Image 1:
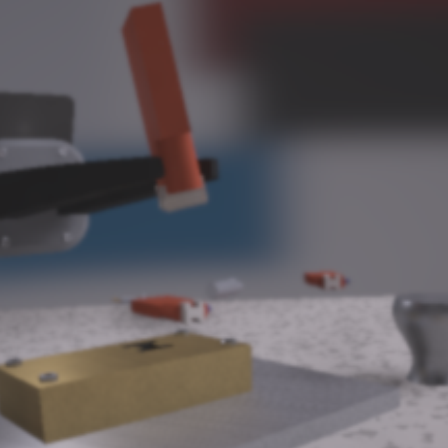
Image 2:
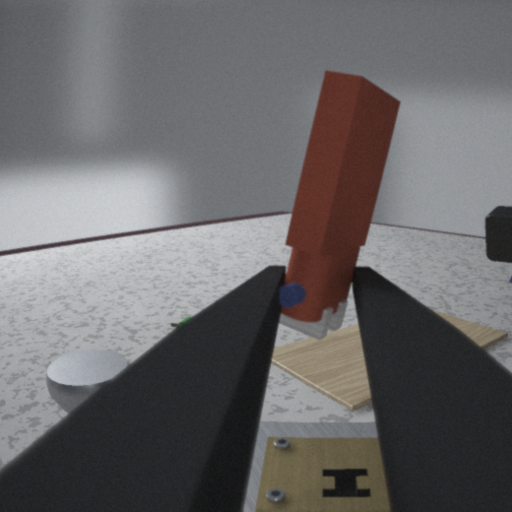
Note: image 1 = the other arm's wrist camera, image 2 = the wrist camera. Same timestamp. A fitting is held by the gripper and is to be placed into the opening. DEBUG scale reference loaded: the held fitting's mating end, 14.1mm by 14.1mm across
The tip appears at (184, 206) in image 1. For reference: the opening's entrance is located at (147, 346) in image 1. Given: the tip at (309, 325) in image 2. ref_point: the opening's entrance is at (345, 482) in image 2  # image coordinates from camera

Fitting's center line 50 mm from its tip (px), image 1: (151, 65)
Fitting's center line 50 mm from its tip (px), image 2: (351, 152)
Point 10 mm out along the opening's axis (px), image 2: (346, 457)
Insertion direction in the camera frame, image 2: [-0.01, 0.98, 0.19]
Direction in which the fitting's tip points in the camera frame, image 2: [-0.23, 0.95, 0.20]
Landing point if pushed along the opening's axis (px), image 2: (309, 463)
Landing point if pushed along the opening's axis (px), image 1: (190, 344)
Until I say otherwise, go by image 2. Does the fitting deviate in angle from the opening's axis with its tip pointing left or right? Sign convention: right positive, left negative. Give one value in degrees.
-12
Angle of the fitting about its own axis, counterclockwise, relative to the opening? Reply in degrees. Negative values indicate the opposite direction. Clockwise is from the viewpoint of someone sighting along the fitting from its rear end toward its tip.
-26
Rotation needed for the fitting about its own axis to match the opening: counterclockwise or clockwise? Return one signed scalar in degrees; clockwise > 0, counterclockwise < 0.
-26
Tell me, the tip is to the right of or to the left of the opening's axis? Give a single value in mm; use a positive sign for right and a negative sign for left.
-12
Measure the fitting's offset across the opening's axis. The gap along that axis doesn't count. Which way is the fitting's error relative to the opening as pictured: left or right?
Left
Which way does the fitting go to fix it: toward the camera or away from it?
Toward the camera, 10 mm.
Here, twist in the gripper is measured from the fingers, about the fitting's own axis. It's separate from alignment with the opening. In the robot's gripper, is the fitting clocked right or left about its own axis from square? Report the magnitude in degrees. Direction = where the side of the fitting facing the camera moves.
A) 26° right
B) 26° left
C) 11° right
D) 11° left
B
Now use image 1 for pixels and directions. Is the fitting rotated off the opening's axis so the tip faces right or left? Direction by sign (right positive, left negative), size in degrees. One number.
11
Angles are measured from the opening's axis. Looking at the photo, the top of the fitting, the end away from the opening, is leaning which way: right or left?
left
